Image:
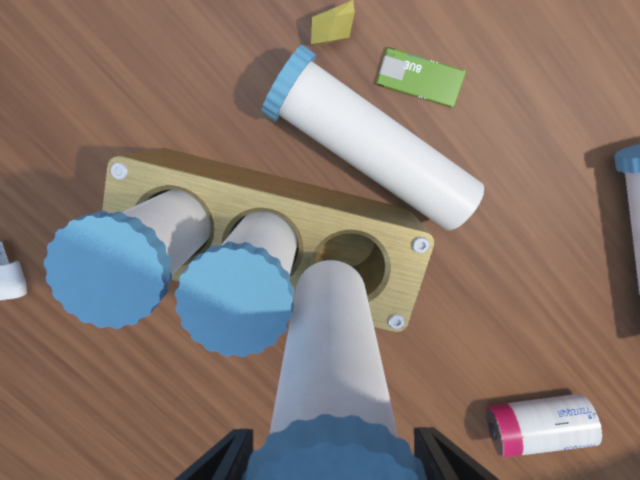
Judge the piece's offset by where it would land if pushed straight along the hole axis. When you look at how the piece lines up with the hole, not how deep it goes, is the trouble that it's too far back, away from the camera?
Yes

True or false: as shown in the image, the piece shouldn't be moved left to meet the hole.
True

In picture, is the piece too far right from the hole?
No

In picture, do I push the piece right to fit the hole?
Yes
